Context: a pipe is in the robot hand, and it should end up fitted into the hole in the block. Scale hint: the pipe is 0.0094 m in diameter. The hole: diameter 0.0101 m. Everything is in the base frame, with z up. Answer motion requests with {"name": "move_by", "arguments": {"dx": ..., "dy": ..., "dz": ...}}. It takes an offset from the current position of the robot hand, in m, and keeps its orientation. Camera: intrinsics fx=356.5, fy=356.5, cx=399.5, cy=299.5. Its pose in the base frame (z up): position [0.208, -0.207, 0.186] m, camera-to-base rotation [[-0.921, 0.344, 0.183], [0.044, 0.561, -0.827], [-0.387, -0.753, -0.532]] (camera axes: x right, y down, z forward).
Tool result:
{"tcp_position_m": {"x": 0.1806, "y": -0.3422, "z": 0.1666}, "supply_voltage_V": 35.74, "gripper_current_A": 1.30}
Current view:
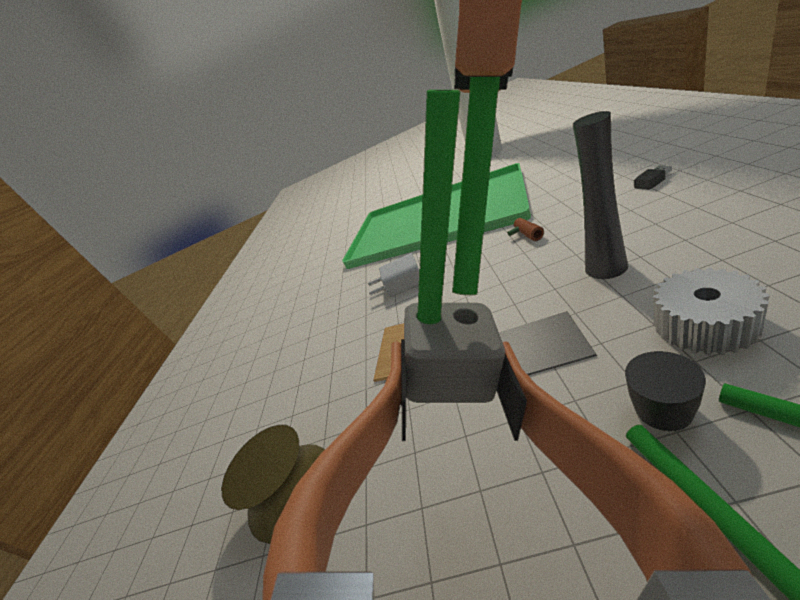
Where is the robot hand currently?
{"x": 0.1806, "y": -0.3422, "z": 0.1666}

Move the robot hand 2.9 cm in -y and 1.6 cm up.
{"name": "move_by", "arguments": {"dx": 0.0000, "dy": -0.0290, "dz": 0.0160}}

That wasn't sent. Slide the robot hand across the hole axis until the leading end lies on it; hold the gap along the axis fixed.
{"name": "move_by", "arguments": {"dx": -0.0025, "dy": -0.0037, "dz": -0.0011}}
